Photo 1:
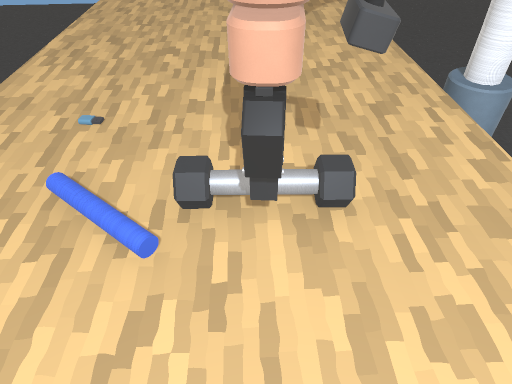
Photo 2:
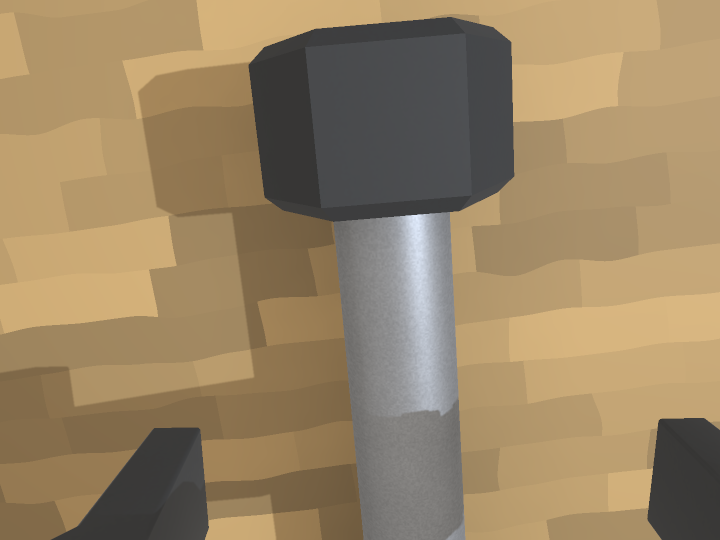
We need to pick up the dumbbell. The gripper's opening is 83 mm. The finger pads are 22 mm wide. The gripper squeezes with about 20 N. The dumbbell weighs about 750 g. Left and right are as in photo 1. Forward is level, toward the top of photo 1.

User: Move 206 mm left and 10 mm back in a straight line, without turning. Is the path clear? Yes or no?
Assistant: Yes
